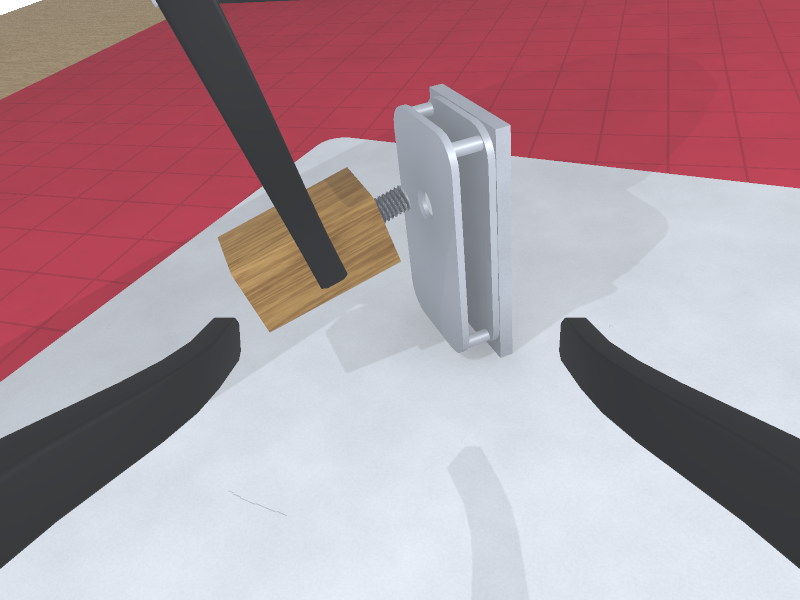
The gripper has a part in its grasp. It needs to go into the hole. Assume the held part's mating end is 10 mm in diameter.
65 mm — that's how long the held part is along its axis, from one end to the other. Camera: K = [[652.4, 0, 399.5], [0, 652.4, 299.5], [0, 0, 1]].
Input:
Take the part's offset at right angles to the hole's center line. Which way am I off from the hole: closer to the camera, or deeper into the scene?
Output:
Closer to the camera.
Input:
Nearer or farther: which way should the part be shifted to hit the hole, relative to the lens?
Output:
Farther
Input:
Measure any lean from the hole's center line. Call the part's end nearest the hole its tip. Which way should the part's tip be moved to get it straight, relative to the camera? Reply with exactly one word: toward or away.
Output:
away
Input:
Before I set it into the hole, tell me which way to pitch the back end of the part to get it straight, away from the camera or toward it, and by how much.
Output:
Toward the camera by 7°
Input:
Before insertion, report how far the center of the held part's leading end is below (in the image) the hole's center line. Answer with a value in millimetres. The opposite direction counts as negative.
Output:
-5.0
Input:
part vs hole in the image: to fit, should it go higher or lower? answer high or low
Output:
low
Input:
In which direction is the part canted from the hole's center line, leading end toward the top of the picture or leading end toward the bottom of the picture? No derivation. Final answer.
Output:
up
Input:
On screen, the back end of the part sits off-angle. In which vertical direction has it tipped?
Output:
Down
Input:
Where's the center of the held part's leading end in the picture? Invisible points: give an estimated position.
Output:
(405, 196)
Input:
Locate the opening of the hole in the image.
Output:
(424, 205)
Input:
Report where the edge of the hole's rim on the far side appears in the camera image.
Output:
(420, 206)
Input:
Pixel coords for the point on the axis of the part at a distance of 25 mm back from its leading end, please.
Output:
(344, 229)
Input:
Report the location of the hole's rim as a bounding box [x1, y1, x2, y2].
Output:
[418, 191, 431, 219]
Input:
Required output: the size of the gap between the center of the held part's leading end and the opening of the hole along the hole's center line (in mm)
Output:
7.2
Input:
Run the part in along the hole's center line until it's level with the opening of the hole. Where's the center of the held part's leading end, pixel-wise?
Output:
(423, 191)
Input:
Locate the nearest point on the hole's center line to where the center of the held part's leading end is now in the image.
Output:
(407, 210)
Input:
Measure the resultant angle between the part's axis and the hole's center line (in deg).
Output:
14
